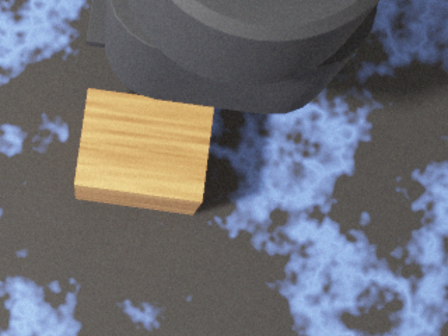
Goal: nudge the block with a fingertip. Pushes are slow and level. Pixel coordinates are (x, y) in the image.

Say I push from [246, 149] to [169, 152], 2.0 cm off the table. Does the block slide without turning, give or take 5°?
Yes
